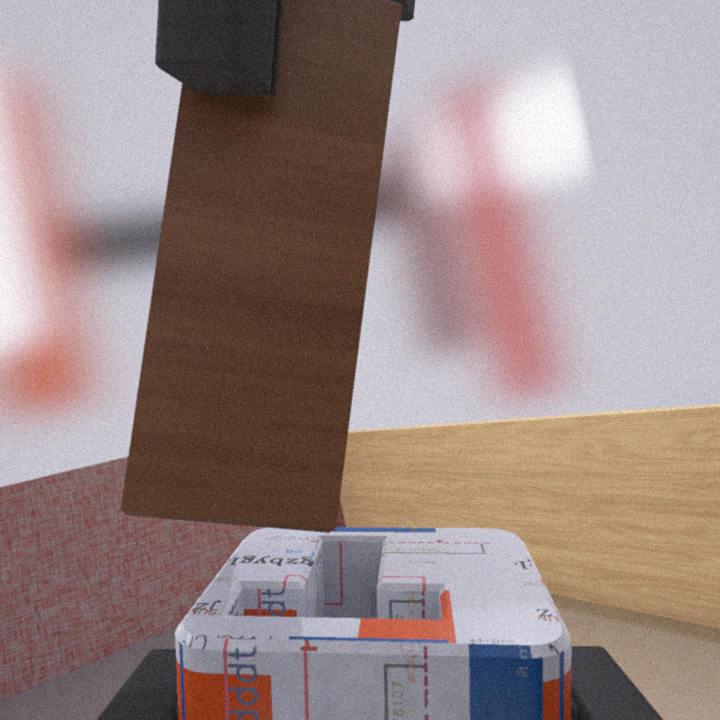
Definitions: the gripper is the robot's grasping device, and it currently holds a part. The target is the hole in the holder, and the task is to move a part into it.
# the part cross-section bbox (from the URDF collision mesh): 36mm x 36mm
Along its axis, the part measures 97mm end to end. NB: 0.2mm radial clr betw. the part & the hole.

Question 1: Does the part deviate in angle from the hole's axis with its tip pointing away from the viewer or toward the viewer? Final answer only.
Toward

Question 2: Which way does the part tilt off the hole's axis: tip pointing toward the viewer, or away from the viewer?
Toward

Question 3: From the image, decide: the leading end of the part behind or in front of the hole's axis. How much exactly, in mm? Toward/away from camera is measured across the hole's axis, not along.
Behind, 6 mm

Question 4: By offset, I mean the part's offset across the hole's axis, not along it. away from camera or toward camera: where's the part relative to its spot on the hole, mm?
away from camera, 6 mm

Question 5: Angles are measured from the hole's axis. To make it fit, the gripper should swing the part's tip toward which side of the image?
Right

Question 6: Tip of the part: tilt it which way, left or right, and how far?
9° to the right

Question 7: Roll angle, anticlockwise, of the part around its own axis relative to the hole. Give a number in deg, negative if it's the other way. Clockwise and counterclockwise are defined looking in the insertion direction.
14
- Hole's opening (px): [343, 570]
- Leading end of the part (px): [233, 504]
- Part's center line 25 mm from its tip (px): [250, 378]
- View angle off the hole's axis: 68°
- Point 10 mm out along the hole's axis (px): [342, 519]

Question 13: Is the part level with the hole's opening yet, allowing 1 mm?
No
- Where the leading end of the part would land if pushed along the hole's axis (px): [236, 566]
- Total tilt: 11°
